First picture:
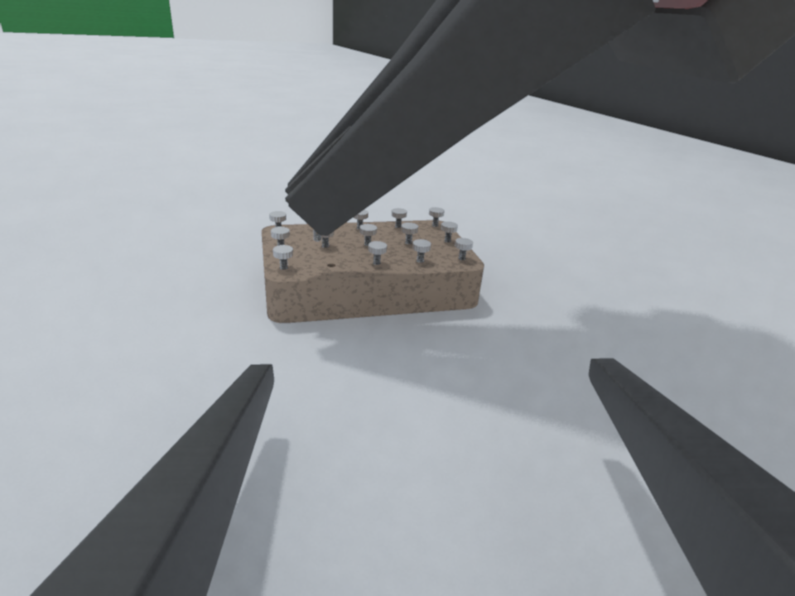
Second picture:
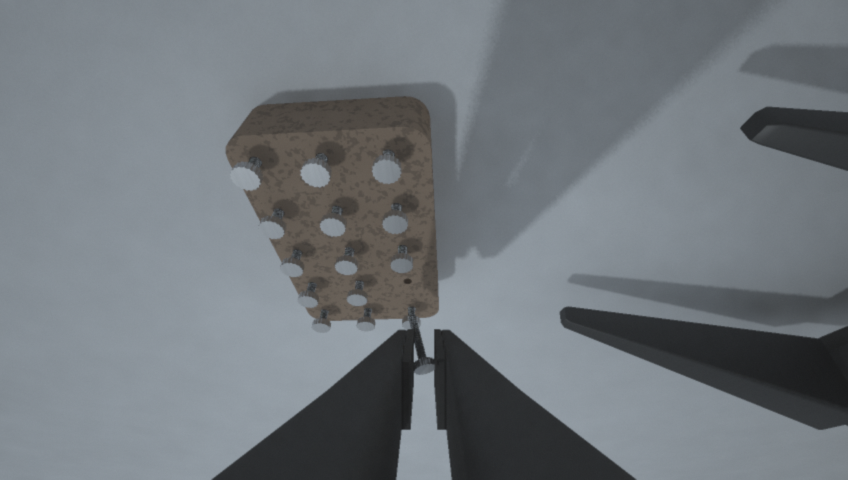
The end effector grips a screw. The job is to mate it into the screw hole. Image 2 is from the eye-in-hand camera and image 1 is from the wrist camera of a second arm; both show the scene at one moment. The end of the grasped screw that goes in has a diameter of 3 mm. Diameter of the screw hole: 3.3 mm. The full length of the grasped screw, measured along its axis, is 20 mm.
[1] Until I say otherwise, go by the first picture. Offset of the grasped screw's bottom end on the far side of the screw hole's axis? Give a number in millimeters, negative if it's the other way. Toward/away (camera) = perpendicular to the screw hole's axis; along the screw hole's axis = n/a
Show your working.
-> The first picture: tip at (317, 239), screw hole at (331, 265)
The second picture: tip at (411, 316), screw hole at (407, 281)
Let g be the gap along the axis, d the offset away from the first picture's camera, and s the offset to the right in the first picture
s ≈ -5.2 mm
In the first picture it looks 9.4 mm out along the axis: 0.89 g + 0.45 d + 0.01 s = 9.4
In the second picture it looks 2.1 mm across the axis (right is positive): -1.0 d + 0.01 s = 2.1
Solving: g = 11.7 mm, d = -2.2 mm
Answer: -2.2
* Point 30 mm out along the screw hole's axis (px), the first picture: (331, 189)
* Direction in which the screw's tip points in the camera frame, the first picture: [-0.10, 0.72, 0.68]
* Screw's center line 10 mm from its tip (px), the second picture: (418, 341)
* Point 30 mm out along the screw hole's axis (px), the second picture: (404, 358)
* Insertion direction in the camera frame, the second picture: [0.00, -0.71, 0.70]
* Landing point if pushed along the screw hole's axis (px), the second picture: (412, 289)
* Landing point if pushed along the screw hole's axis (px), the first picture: (317, 267)

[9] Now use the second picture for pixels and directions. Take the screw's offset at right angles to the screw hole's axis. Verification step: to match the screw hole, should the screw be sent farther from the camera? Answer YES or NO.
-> NO
